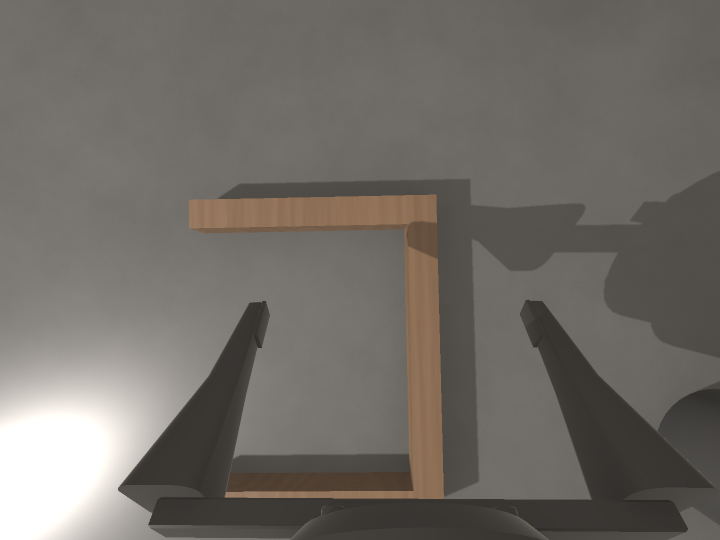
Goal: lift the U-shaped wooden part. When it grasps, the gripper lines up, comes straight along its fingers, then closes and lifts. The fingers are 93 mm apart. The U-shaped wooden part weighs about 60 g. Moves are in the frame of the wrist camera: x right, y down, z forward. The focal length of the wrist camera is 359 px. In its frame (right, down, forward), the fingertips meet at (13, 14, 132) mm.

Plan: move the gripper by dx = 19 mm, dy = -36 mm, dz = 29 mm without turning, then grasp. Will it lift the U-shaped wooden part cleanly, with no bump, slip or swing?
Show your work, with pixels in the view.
Open fingertips: (327, 220) and (536, 218)
Their height above the table: 39 mm
Way in: clear.
Between the pads: nothing. They close 26 mm short of it.
Answer: No.
